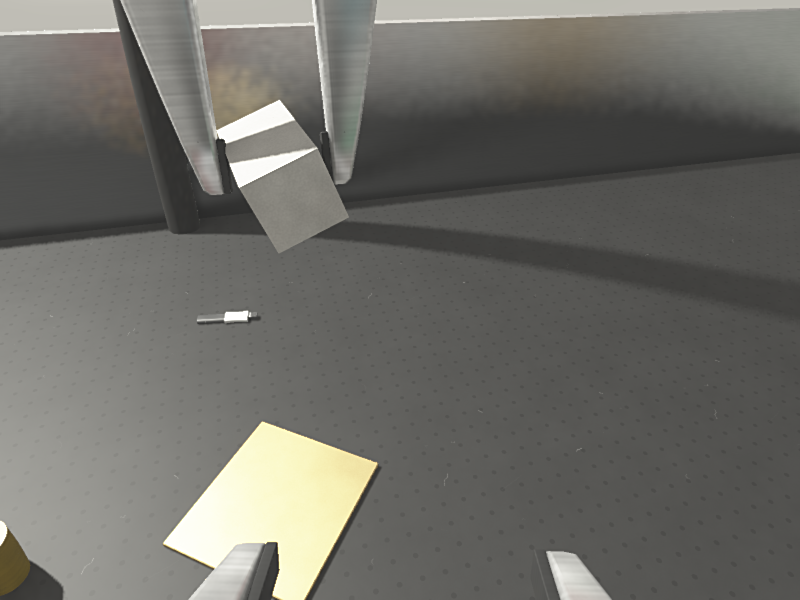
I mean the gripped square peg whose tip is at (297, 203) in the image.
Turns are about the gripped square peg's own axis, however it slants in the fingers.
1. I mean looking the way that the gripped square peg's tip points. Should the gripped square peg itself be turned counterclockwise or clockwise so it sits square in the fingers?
counterclockwise
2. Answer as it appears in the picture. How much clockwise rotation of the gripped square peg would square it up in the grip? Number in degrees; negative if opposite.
19
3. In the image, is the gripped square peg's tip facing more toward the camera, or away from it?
toward
